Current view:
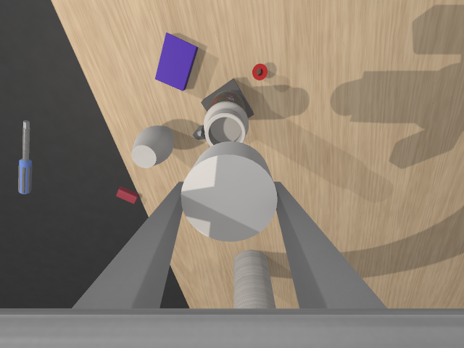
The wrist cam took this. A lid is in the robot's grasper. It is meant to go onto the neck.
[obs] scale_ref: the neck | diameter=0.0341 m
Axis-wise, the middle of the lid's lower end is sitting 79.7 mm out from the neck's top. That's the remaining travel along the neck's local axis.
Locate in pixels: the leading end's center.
(231, 179)

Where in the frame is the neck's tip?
(225, 134)

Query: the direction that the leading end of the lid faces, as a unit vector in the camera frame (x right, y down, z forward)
[0.05, -0.35, 0.94]

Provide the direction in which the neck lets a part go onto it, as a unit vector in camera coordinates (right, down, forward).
[0.01, -0.46, 0.89]

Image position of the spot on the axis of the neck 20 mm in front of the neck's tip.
(224, 141)

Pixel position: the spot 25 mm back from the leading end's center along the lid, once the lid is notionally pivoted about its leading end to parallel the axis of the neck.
(230, 208)

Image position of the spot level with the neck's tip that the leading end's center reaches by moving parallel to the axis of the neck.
(231, 133)

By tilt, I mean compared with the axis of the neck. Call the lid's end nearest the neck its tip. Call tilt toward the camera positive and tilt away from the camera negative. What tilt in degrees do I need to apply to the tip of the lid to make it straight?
+7°

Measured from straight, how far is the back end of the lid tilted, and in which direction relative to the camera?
7°, toward the camera

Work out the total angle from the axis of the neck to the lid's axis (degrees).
8°

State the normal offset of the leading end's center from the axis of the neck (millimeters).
5 mm
